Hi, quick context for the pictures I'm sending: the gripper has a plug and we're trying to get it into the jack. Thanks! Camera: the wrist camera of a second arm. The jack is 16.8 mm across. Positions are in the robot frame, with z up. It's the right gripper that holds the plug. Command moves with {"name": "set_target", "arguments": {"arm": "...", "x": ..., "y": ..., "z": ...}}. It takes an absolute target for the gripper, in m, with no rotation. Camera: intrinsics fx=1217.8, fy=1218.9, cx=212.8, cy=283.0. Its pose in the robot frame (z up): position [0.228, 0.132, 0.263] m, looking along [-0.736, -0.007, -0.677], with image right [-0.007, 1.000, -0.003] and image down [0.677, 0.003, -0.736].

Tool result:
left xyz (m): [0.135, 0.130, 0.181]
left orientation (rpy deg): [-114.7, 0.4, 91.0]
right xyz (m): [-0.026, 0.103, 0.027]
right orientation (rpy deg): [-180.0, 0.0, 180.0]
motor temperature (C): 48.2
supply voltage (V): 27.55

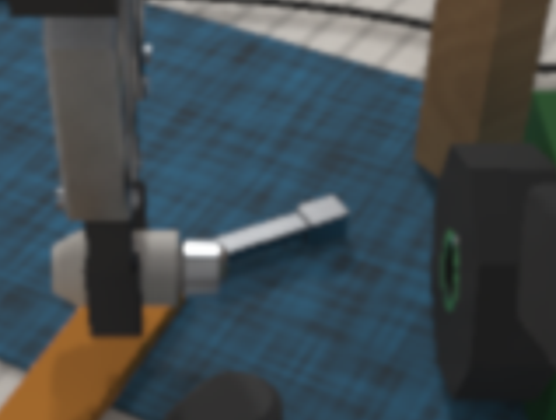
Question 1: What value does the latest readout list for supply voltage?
27.55 V
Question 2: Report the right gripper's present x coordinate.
-0.026 m
